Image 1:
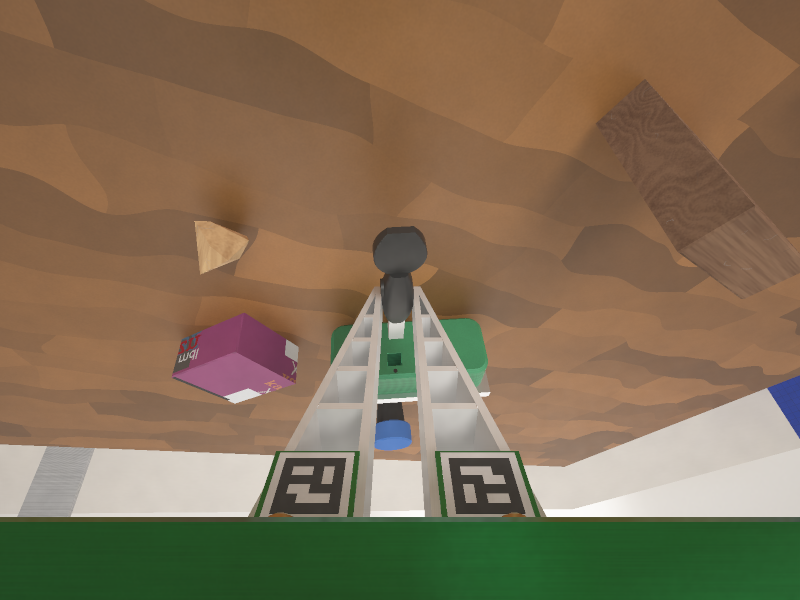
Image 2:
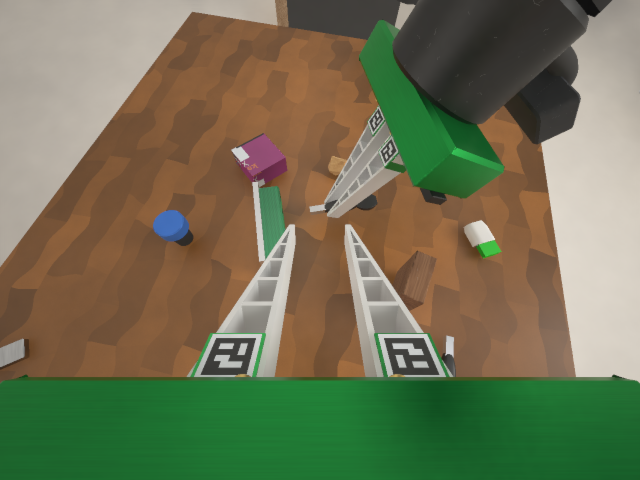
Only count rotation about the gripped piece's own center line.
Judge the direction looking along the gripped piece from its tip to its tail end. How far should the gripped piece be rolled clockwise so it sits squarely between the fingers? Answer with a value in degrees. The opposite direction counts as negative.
-5
